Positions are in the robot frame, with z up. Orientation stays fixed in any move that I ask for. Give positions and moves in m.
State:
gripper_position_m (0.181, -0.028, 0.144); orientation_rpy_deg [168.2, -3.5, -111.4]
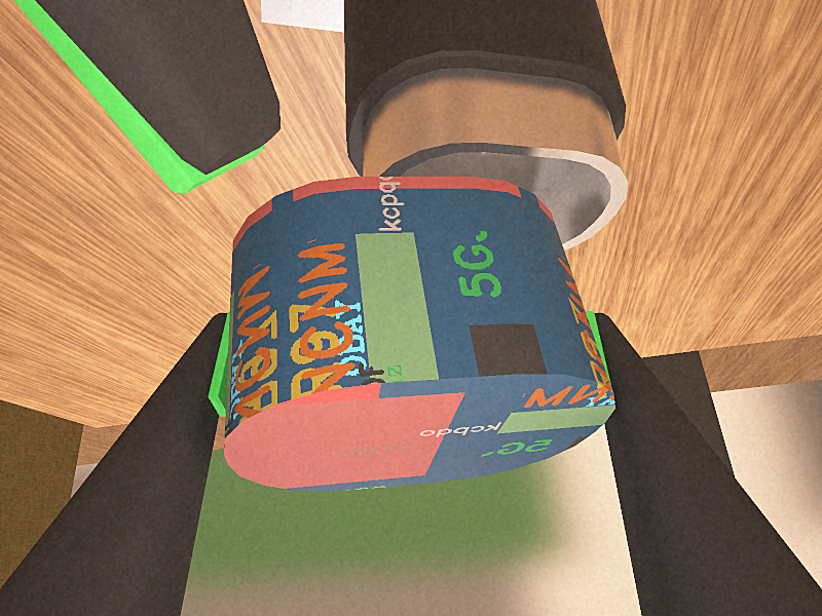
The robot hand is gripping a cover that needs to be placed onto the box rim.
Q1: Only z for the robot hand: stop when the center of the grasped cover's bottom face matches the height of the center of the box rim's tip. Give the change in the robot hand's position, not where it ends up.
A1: (0.000, 0.000, -0.012)

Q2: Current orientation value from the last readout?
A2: [168.2, -3.5, -111.4]
